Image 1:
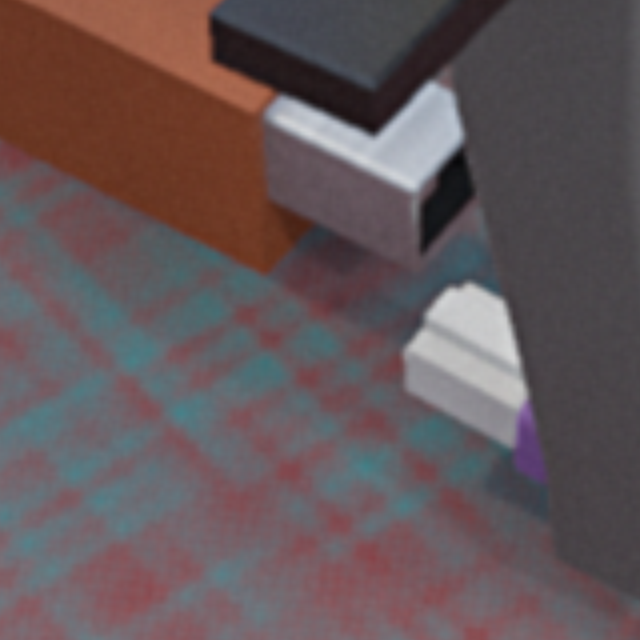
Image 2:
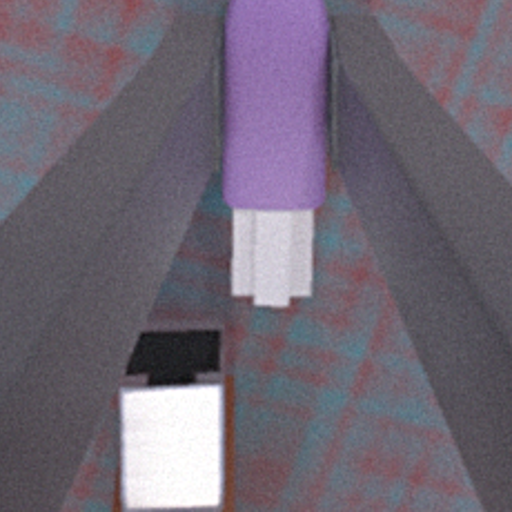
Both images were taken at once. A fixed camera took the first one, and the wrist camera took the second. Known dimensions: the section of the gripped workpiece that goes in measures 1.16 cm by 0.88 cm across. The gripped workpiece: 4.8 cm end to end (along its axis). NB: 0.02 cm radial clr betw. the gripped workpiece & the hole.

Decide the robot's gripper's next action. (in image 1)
Twist the gripped workpiece 3° counterclockwise, as seen from its rear end. Move the gripped workpiece 14.6 mm up in the image and 4.5 mm away from the camera. Then guide it straight in.
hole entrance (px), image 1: (454, 192)
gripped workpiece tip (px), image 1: (435, 335)
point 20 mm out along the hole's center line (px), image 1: (609, 269)
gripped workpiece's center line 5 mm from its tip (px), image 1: (474, 356)
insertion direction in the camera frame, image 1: [-0.84, -0.45, 0.32]
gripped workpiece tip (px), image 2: (271, 282)
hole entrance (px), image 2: (174, 351)
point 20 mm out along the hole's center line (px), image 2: (173, 227)
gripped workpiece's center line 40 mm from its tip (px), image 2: (276, 29)
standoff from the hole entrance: 7.3 mm
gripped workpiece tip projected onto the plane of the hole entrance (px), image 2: (271, 325)
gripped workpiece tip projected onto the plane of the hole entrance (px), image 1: (379, 306)
